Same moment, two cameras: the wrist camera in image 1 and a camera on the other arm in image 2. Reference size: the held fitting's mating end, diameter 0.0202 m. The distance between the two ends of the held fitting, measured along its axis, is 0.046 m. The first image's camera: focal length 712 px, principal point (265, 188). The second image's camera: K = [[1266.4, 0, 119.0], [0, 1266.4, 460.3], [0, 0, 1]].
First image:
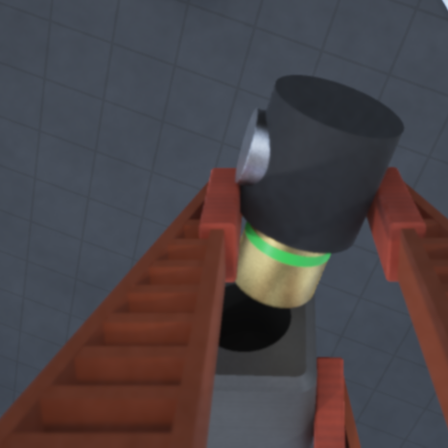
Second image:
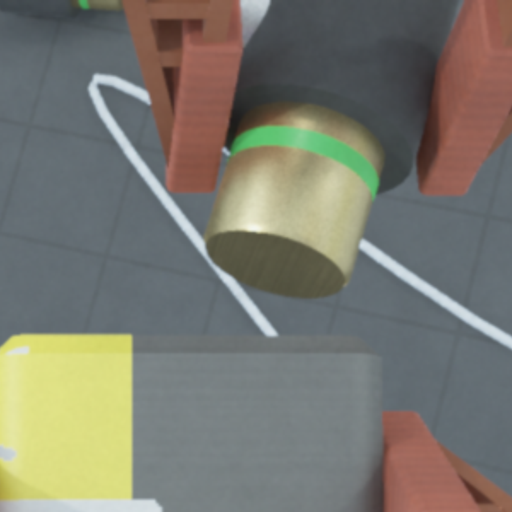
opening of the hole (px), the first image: (245, 315)
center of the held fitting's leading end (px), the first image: (271, 280)
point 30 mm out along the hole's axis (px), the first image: (241, 220)
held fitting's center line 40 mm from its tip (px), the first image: (330, 129)
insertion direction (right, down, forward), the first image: [0.01, 0.80, 0.60]
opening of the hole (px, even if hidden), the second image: (225, 358)
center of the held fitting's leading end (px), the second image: (274, 265)
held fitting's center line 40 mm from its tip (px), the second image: (352, 9)
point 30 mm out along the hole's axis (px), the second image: (224, 135)
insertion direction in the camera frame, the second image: [0.00, 1.00, -0.07]
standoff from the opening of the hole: 12.3 mm
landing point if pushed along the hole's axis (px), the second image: (275, 358)
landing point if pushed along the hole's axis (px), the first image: (271, 317)

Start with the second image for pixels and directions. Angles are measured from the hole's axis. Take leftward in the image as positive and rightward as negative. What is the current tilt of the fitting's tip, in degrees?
16°

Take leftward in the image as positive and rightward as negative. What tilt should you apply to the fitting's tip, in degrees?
-16°

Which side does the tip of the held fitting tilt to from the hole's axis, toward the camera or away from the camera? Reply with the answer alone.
toward

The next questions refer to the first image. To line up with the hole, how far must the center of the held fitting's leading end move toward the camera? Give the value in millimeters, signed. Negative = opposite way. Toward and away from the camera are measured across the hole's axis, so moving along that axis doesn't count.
-0.6
